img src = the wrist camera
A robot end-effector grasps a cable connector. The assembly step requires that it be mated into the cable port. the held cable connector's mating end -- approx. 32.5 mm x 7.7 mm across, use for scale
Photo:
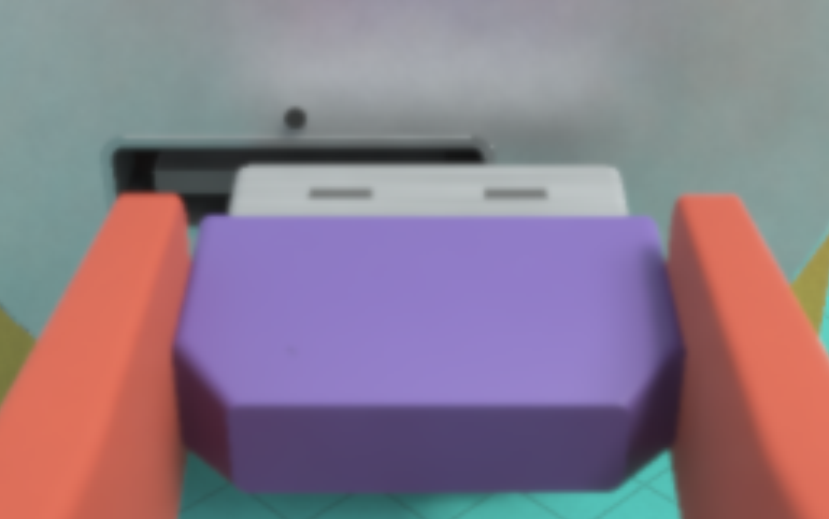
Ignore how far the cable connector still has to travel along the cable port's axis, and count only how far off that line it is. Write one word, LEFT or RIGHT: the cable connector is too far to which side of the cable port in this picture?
RIGHT
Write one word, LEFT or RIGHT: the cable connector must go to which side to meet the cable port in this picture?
LEFT
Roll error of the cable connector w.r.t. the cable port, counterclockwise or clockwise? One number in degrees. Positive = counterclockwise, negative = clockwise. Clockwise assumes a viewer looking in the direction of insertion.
0
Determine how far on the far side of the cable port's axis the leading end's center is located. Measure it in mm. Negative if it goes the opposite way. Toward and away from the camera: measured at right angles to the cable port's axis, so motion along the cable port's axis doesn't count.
-2
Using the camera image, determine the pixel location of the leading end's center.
(427, 205)
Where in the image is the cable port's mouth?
(299, 187)
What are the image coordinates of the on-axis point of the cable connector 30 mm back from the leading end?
(428, 418)
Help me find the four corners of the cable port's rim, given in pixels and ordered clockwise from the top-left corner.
(109, 146), (485, 146), (483, 226), (119, 226)
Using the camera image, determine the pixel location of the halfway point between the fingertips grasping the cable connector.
(428, 288)
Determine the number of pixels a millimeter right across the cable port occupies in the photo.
11.2
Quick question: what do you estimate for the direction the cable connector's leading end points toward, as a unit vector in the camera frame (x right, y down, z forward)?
[0.00, -0.58, 0.82]
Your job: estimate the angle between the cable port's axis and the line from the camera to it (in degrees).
29°
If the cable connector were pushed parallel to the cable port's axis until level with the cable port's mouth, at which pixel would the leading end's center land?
(427, 172)
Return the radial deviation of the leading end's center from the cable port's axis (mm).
12 mm
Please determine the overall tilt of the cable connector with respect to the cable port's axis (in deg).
0°
